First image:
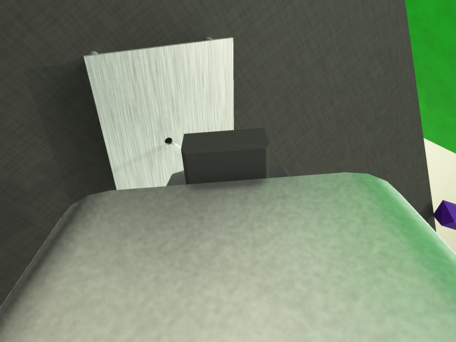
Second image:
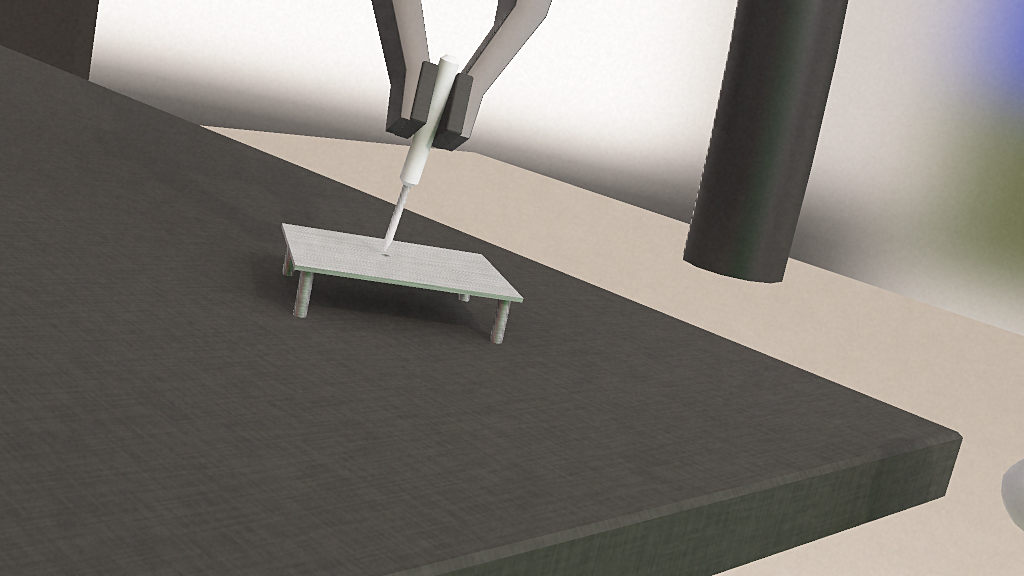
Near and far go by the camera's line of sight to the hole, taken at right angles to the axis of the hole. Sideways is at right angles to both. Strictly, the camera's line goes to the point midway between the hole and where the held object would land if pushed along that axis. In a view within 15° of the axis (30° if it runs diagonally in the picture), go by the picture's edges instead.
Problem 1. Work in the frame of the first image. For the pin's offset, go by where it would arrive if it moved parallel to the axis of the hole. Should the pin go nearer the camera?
Yes
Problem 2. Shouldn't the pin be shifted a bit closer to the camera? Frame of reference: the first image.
Yes
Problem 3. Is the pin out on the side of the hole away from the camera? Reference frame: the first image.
Yes
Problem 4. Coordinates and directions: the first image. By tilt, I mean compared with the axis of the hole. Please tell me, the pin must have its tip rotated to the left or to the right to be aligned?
To the right.
